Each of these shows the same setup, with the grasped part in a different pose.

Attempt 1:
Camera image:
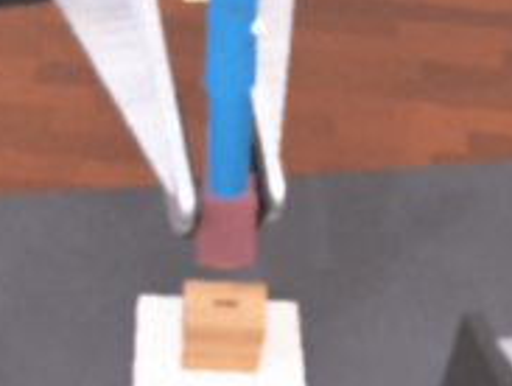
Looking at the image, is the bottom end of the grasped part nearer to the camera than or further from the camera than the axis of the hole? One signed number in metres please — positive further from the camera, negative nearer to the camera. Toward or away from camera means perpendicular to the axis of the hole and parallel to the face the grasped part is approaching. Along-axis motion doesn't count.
0.0019
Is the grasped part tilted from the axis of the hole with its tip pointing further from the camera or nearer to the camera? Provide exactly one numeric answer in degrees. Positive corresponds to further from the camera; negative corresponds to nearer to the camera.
-0.5
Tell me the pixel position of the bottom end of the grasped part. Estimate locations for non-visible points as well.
(224, 264)

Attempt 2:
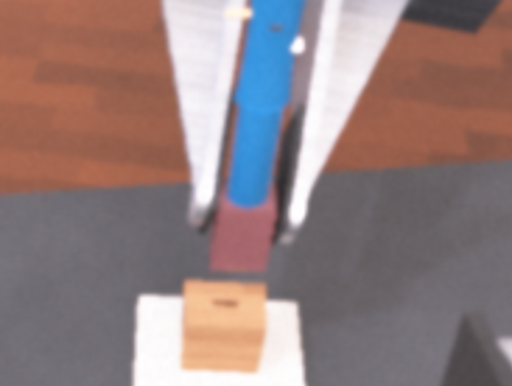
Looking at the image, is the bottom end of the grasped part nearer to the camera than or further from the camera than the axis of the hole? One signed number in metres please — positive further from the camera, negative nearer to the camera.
0.0019
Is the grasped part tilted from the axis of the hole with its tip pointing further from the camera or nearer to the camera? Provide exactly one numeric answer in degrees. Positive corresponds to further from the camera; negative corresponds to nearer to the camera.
3.1
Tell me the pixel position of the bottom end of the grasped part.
(235, 267)

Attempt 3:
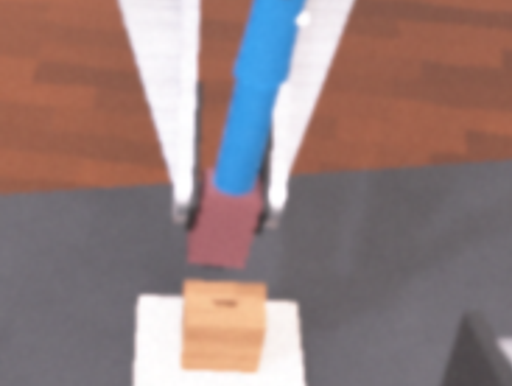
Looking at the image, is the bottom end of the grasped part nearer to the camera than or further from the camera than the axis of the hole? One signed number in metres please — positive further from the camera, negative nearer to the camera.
-0.0043
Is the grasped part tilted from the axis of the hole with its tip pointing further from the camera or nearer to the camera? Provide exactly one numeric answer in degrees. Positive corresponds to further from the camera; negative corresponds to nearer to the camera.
-3.0
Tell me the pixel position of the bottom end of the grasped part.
(212, 265)

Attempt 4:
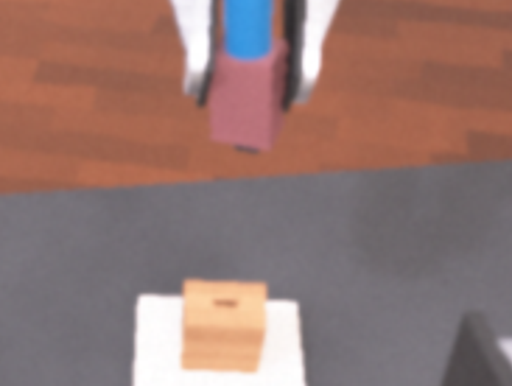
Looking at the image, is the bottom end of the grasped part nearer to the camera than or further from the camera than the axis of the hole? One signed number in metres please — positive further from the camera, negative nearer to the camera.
0.0013
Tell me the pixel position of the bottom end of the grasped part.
(247, 148)

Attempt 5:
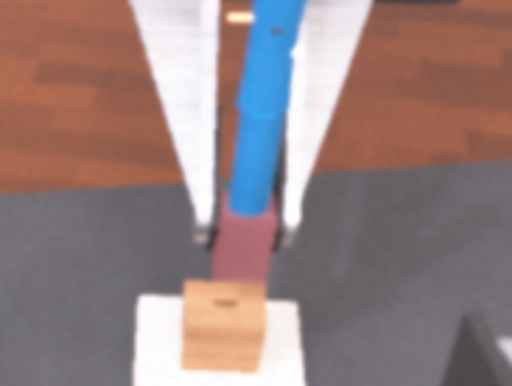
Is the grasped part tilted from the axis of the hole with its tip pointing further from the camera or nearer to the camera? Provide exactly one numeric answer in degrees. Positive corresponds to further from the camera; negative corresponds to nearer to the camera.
-0.7
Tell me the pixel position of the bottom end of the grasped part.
(236, 281)

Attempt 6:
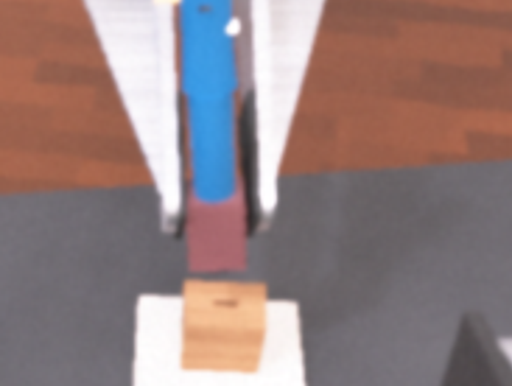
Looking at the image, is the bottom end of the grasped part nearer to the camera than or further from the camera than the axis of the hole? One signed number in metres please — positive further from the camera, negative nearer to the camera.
-0.0034
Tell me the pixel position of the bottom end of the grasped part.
(218, 269)

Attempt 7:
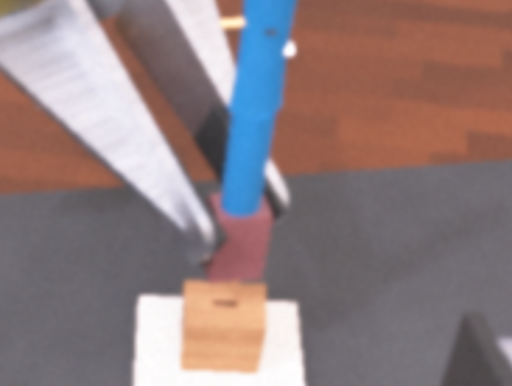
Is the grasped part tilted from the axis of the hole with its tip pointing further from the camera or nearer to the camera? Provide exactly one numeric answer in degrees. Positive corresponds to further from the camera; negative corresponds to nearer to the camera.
0.0
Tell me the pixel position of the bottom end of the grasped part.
(229, 280)

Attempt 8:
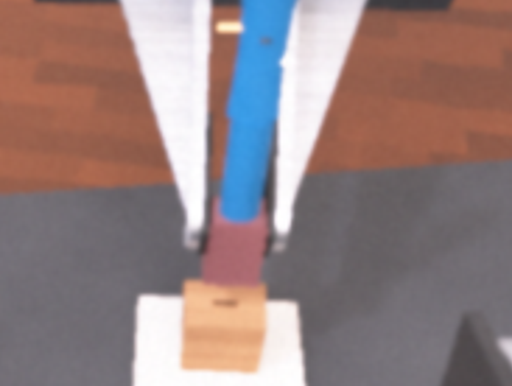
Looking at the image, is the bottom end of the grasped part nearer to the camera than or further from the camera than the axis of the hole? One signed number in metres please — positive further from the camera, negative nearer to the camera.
0.0000
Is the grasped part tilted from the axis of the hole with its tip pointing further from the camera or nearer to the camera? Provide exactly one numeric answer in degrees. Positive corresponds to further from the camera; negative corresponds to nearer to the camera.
0.0
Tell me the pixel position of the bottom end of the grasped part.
(228, 285)
